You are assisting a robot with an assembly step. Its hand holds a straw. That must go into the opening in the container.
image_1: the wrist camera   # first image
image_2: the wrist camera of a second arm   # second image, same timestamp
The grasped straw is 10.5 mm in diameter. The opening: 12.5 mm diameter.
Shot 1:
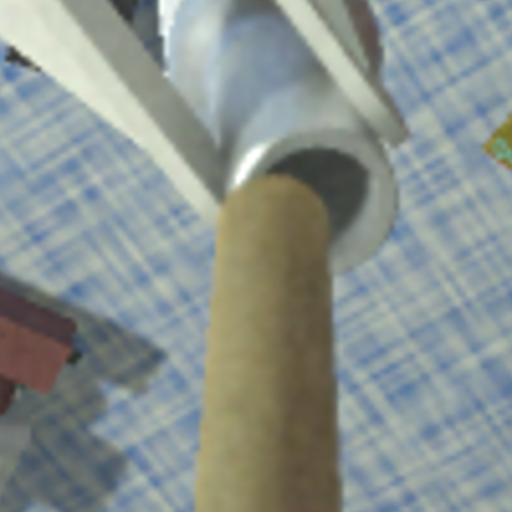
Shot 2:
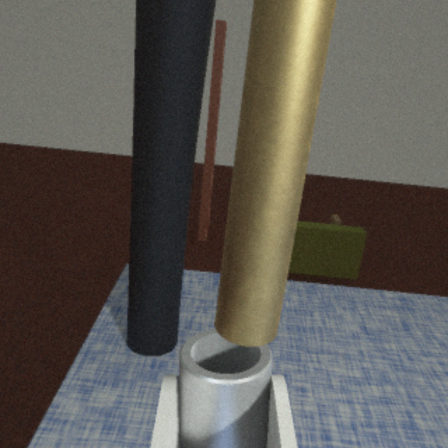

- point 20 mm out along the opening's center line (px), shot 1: [342, 301]
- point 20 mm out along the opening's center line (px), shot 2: [229, 247]
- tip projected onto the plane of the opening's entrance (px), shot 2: [244, 366]
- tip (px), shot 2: [245, 326]

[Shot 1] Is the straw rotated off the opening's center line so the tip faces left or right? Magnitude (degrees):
right, 5.7°

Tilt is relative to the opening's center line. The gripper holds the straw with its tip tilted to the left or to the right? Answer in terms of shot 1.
The tip is tilted to the right.
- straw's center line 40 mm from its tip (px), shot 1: [269, 465]
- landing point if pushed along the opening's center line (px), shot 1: [265, 191]
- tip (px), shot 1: [273, 226]
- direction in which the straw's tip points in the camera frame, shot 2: [-0.11, 0.93, 0.36]
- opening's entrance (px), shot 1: [315, 205]
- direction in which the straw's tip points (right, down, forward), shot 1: [0.02, -0.40, 0.92]
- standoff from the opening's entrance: 7.8 mm

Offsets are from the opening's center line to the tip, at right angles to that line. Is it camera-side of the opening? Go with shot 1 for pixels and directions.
Yes.

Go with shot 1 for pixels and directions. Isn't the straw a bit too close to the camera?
Yes
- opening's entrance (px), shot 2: [225, 351]
